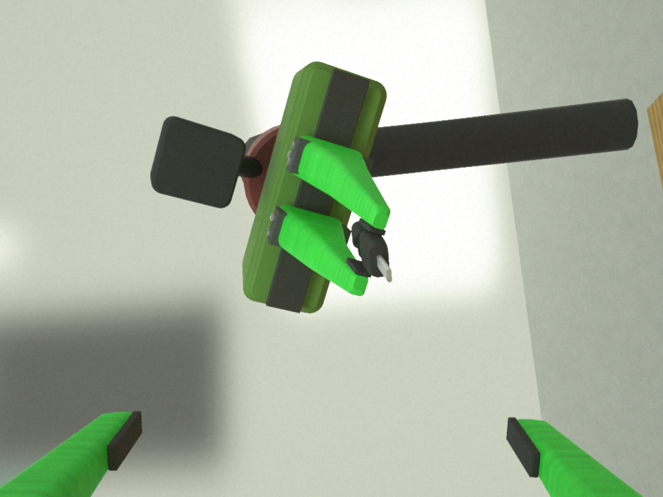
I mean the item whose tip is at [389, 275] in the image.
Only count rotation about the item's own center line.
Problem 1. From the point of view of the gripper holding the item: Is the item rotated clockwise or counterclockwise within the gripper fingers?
clockwise

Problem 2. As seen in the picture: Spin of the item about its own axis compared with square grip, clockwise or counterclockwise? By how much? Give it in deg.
counterclockwise, 22.7°

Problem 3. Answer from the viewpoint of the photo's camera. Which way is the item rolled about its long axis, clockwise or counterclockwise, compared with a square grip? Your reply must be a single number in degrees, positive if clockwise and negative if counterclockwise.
-22.7
